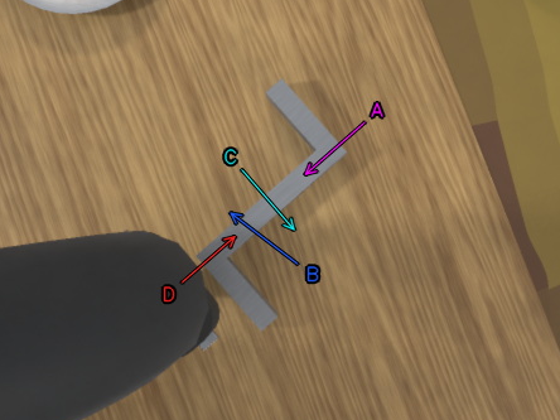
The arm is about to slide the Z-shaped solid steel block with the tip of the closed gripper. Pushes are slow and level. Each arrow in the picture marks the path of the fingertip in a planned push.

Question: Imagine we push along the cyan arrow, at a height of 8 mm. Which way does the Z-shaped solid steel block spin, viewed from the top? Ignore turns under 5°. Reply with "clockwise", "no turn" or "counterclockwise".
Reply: no turn
